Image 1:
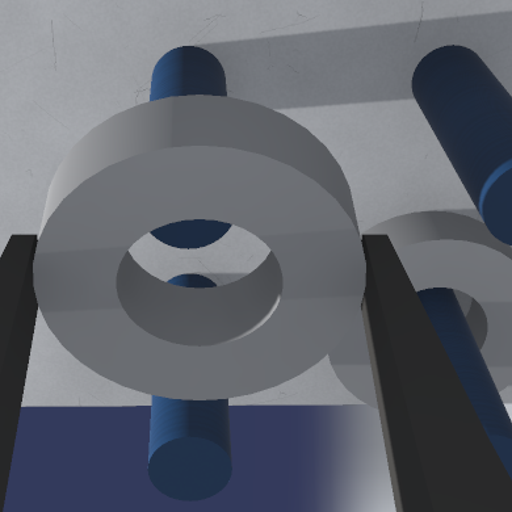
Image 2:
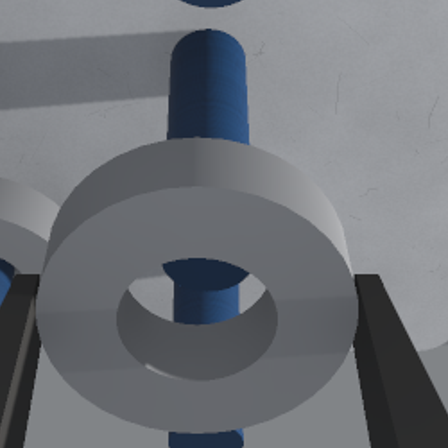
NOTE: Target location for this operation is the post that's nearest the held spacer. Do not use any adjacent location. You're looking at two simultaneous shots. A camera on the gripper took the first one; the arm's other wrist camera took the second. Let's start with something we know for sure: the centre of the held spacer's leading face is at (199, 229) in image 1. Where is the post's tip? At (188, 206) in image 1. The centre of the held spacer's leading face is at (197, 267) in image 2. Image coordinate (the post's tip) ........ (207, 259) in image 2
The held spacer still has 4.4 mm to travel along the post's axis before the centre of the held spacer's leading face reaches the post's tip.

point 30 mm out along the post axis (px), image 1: (187, 293)
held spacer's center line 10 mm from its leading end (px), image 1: (199, 264)
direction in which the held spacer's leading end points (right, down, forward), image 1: [0.00, -0.61, 0.80]
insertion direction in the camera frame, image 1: [-0.01, -0.48, 0.88]
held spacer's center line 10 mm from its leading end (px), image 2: (197, 301)
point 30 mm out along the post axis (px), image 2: (207, 386)
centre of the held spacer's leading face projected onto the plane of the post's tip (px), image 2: (197, 251)
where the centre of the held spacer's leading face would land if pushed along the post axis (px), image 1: (199, 217)
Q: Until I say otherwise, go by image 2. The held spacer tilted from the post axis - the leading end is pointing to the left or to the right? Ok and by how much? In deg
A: 0°
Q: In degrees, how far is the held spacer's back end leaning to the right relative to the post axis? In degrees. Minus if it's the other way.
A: 0
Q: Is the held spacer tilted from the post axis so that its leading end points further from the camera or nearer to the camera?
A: further
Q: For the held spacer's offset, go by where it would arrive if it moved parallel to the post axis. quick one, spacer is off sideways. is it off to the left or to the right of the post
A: to the left
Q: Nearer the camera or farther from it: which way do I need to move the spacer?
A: Farther from it.
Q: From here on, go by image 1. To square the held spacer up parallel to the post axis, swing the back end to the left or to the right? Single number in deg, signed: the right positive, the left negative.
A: 1
